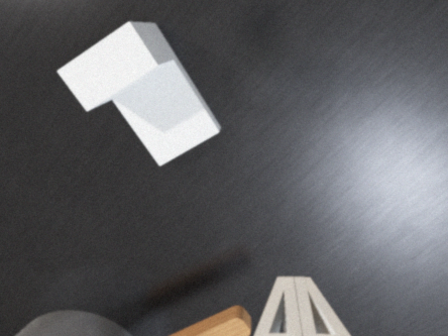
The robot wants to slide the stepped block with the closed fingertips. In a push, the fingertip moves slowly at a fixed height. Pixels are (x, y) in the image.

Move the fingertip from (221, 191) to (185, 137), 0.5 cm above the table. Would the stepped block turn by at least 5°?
No
